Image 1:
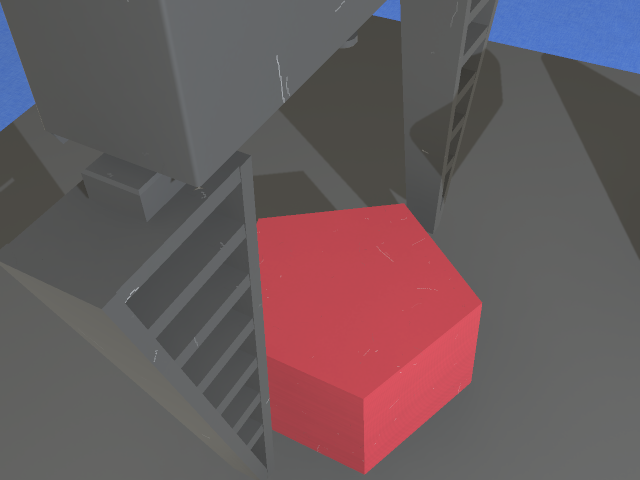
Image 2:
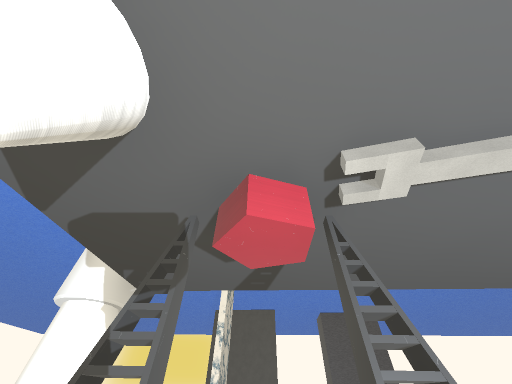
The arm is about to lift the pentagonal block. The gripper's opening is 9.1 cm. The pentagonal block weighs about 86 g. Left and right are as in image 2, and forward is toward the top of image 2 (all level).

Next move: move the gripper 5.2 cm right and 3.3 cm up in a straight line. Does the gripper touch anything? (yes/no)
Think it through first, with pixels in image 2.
Path of the gripper's tip: [260, 219] to [345, 262]
Height above the table: 1.1 cm to 4.4 cm
After 1.8 cm, a finger hits the pentagonal block at [212, 246].
Answer: yes
